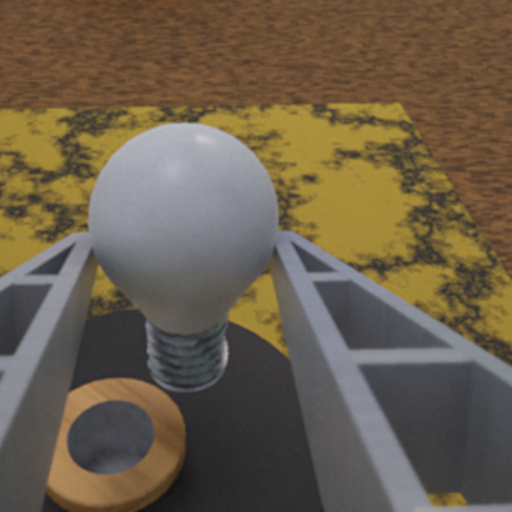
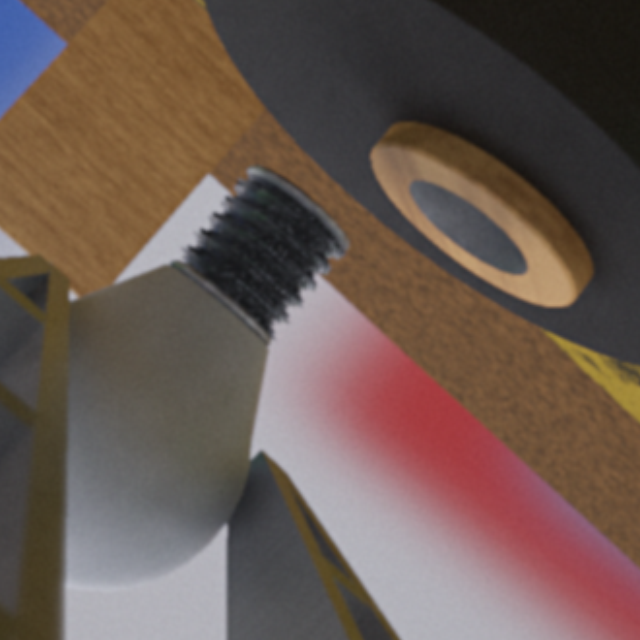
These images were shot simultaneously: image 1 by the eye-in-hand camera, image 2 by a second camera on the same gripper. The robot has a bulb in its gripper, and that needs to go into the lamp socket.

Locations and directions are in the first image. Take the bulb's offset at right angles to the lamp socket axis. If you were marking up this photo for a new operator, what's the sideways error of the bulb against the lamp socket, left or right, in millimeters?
Right, 16.6 mm
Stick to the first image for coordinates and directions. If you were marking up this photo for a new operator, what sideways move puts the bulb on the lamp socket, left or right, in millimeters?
Left, 16.6 mm
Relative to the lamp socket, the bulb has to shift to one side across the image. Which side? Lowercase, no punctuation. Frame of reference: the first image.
left
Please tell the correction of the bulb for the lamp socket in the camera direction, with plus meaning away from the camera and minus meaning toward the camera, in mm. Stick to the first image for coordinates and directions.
-7.7 mm
